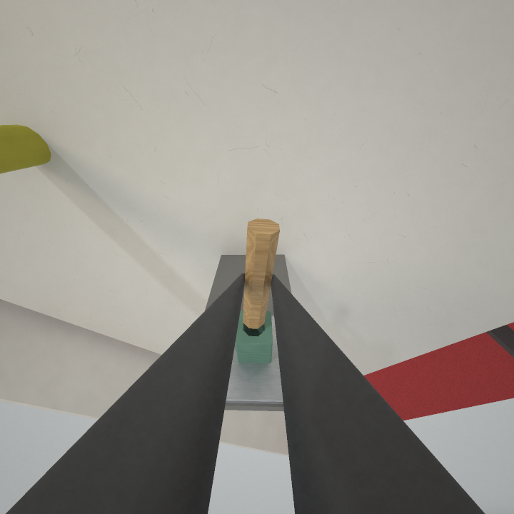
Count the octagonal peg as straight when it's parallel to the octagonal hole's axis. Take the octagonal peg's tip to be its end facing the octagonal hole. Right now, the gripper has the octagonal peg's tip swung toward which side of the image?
Left
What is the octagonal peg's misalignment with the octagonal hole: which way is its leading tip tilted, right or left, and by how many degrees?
Left, 5 degrees
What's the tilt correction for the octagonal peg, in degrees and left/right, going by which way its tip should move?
5° right
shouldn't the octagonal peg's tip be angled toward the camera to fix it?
yes
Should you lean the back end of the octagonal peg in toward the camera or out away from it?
away
